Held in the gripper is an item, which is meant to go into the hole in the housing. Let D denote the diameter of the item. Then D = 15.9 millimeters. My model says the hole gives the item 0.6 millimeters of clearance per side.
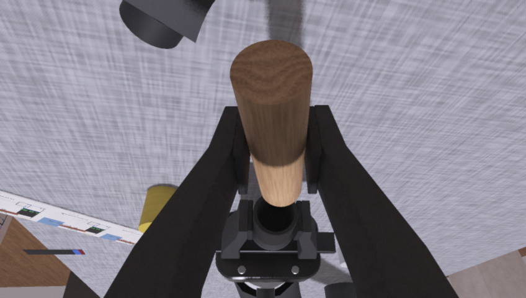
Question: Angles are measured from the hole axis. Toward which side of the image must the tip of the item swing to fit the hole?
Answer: Left
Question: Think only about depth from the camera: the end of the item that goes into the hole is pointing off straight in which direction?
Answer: Away from the camera
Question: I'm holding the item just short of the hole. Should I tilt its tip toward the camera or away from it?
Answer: Toward the camera.
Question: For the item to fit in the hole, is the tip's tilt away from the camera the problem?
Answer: Yes
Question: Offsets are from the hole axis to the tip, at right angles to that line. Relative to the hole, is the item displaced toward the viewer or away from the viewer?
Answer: Away from the viewer
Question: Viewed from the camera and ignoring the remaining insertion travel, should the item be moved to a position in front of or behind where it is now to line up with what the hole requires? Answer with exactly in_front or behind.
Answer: in_front
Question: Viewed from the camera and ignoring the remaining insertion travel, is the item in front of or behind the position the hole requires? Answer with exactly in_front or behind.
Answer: behind
